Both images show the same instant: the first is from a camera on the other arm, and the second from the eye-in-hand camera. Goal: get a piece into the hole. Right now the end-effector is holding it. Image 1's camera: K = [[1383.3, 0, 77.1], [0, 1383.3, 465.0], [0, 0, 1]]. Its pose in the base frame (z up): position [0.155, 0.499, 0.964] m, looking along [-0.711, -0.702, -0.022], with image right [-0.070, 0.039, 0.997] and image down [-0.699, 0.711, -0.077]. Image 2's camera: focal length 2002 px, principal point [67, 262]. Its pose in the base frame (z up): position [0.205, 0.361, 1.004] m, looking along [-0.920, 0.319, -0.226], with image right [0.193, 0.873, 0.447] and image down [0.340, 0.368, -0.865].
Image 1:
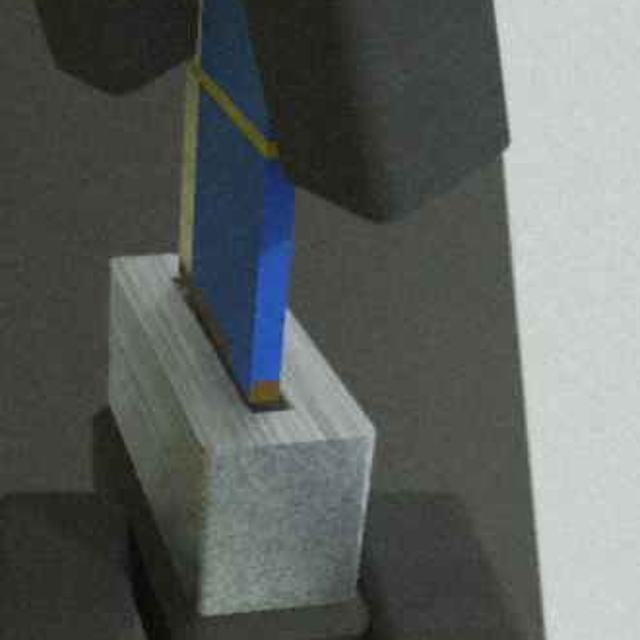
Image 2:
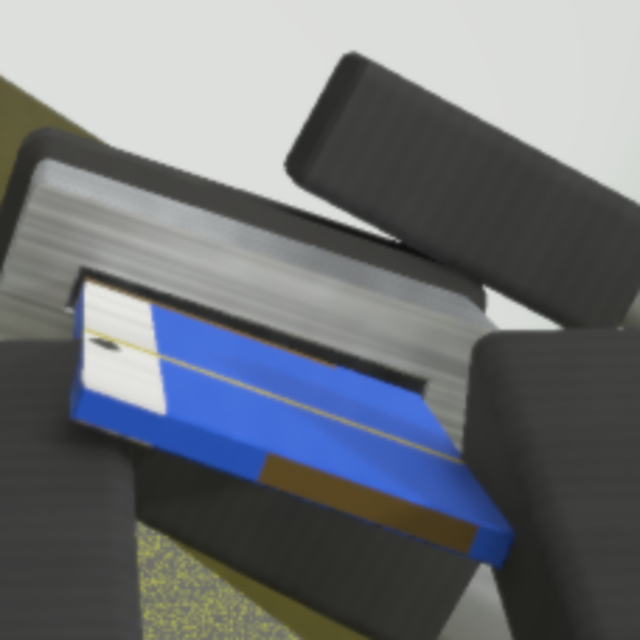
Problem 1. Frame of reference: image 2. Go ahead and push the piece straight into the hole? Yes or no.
Yes. It's lined up and straight, so slide it straight in.
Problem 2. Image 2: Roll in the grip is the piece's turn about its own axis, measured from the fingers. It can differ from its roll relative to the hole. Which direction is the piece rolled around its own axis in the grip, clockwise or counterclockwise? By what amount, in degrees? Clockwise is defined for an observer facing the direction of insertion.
20.7° clockwise
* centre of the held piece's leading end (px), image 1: [223, 332]
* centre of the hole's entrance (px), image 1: [226, 335]
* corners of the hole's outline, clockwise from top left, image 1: [173, 275], [206, 273], [292, 408], [252, 411]
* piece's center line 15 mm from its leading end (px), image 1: [234, 142]
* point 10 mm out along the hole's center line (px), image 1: [234, 212]
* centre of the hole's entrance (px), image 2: [247, 345]
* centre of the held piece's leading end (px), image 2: [247, 349]
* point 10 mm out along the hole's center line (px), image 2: [261, 378]
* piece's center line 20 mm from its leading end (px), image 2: [273, 421]
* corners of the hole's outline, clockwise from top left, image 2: [80, 268], [427, 381], [412, 421], [67, 308]
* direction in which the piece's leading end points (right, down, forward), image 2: [0.01, -0.16, 0.99]
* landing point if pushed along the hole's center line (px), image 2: [246, 348]
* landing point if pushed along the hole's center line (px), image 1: [223, 335]
